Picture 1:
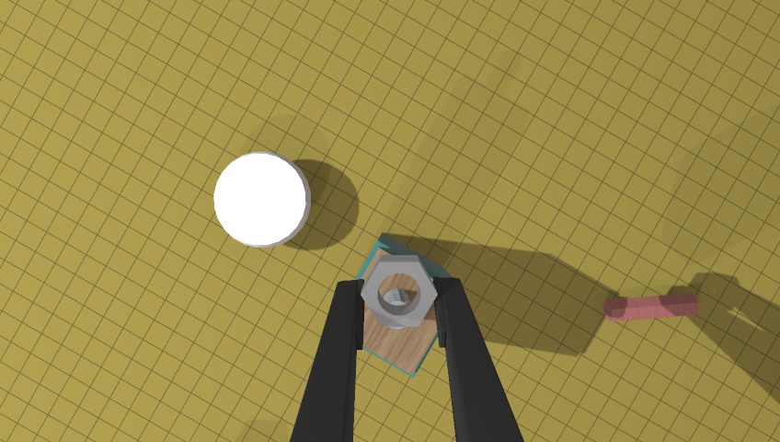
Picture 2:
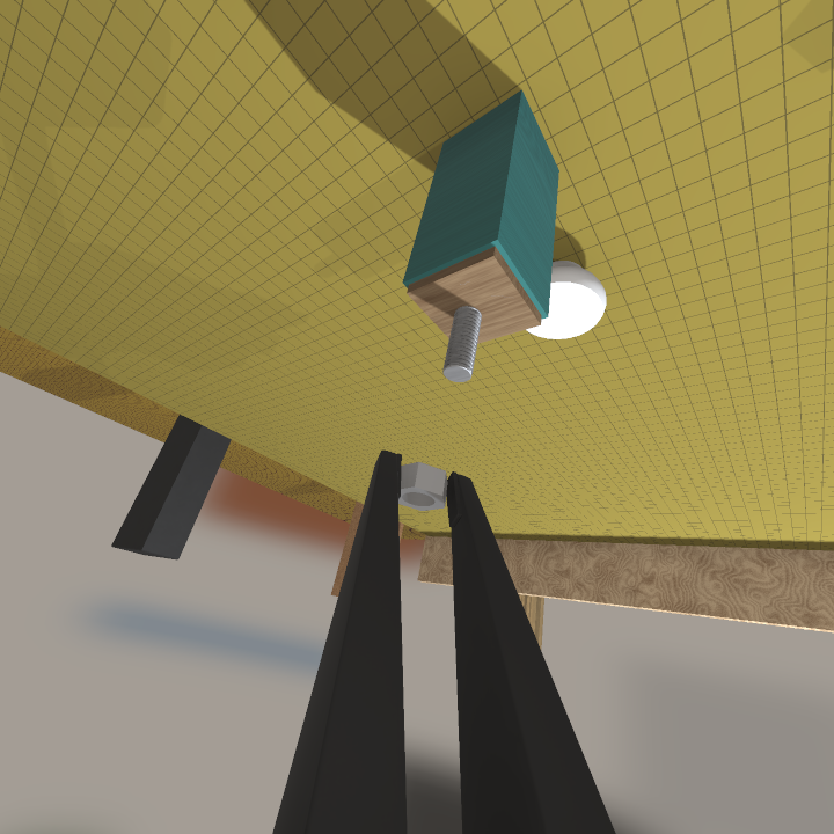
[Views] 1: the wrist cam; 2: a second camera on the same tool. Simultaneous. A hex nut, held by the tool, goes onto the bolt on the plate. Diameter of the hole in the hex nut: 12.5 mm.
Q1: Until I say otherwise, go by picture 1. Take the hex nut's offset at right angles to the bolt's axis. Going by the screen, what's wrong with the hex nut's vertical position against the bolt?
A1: It's high
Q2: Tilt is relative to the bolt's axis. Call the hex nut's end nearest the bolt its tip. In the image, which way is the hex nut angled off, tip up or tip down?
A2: Tip up
